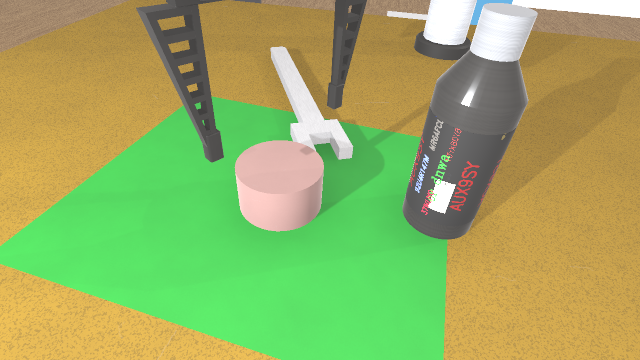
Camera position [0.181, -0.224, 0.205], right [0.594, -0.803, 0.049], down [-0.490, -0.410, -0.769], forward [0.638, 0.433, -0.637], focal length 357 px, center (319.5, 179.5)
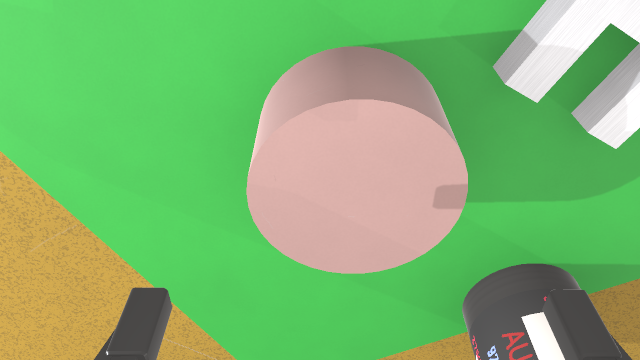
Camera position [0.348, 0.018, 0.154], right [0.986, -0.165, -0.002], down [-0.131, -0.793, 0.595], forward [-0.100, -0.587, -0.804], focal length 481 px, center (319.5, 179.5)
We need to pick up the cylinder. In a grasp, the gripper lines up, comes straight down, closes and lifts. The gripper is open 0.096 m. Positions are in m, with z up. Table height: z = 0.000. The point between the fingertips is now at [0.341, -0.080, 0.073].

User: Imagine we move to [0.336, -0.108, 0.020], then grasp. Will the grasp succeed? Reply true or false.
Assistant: false

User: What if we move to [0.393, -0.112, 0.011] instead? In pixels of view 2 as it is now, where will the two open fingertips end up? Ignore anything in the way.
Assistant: [368, 210] and [615, 212]

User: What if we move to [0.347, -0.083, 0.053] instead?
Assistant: [209, 248] and [538, 249]
